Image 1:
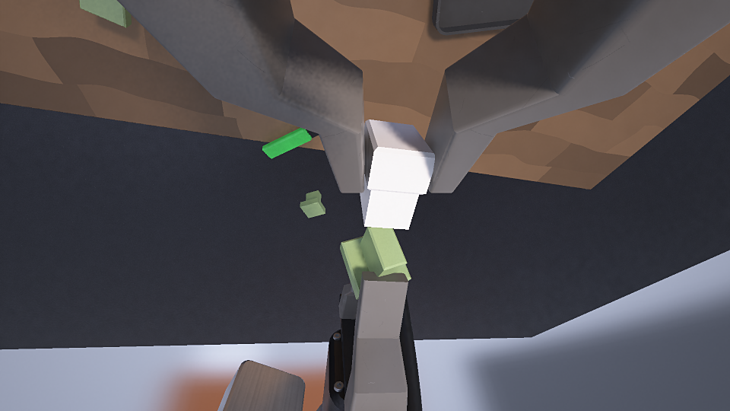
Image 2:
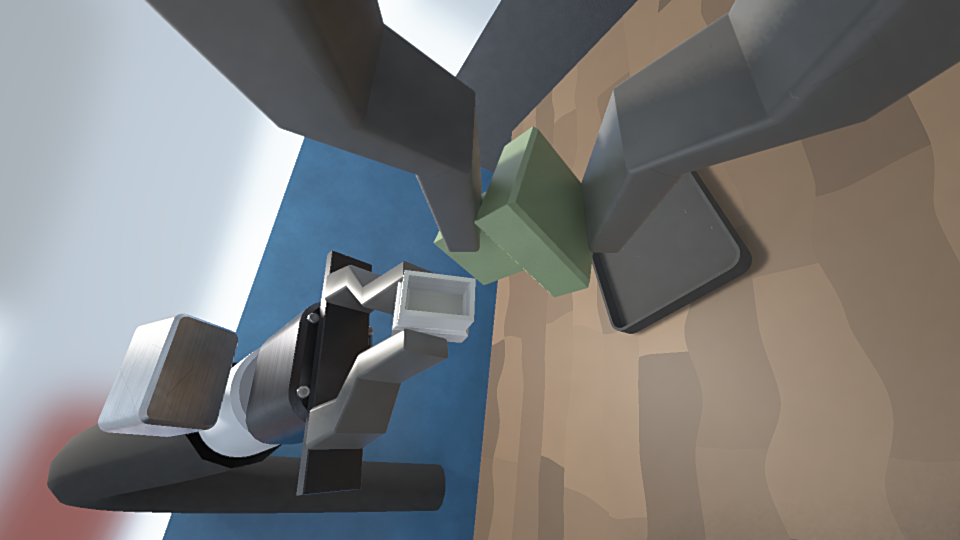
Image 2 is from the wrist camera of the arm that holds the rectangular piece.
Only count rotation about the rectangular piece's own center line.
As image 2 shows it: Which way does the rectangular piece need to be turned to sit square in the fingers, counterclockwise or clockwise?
Counterclockwise
